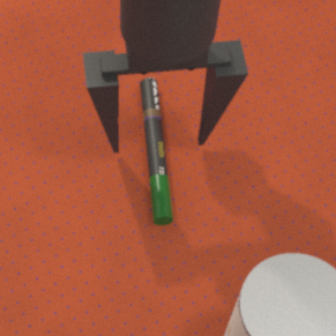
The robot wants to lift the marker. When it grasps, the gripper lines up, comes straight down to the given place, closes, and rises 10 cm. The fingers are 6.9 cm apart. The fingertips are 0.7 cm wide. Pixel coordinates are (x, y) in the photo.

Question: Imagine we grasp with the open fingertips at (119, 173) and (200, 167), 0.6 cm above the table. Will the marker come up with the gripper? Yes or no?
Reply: Yes
